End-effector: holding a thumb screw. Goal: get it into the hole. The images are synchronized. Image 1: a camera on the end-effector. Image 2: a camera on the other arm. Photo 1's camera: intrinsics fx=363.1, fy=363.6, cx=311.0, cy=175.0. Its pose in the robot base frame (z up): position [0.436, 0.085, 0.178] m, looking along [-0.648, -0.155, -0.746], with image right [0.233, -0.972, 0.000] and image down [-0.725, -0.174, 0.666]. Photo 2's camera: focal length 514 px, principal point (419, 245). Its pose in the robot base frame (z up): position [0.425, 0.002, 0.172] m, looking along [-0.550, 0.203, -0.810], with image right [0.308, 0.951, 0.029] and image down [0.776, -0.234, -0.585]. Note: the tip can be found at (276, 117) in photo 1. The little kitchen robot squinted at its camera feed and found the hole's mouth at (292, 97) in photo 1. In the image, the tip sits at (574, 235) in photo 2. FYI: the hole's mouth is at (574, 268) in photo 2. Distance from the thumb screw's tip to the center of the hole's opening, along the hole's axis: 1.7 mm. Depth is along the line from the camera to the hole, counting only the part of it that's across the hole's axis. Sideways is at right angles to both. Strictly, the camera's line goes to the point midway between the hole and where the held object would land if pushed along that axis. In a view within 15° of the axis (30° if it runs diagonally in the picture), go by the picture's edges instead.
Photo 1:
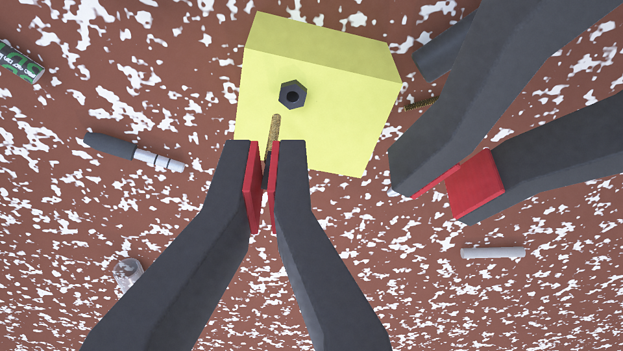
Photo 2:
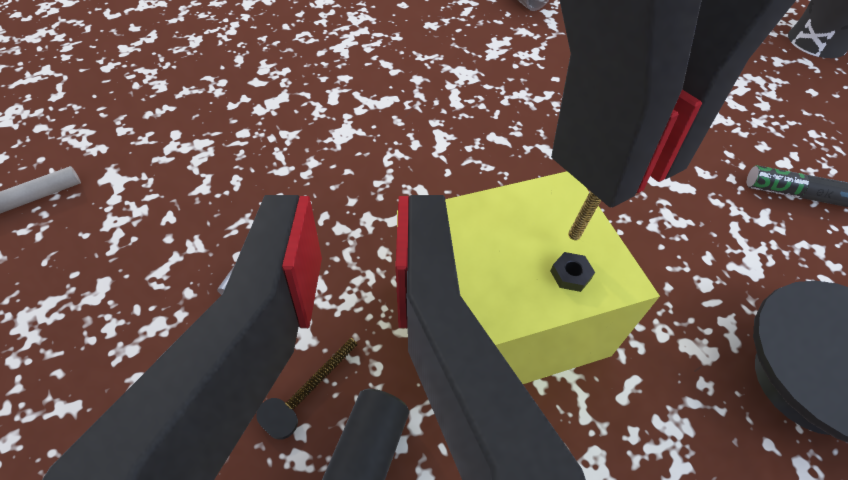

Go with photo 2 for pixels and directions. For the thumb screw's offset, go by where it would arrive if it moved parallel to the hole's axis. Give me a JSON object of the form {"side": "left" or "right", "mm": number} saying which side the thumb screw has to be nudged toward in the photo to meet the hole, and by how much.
{"side": "right", "mm": 4.0}

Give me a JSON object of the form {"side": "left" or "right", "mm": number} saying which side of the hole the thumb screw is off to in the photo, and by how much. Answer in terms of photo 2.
{"side": "left", "mm": 4.0}

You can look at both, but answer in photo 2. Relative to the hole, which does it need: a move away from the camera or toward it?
toward

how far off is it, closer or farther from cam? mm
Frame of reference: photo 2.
farther, 10.1 mm

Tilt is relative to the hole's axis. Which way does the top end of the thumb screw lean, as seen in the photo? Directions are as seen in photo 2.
Right

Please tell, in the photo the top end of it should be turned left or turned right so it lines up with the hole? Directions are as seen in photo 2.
left
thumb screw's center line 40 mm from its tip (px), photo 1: (266, 178)
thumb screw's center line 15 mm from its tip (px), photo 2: (590, 204)
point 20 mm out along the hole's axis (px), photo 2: (594, 226)
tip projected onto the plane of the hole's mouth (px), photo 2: (572, 239)
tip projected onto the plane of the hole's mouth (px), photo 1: (277, 114)

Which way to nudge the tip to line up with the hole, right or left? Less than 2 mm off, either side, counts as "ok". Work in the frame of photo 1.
right

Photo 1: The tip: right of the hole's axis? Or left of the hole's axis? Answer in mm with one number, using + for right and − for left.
-5.6

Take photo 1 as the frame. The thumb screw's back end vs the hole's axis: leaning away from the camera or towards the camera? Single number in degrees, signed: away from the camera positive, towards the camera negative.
-2

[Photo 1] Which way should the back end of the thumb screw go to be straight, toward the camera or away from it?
Away from the camera, by 2°.
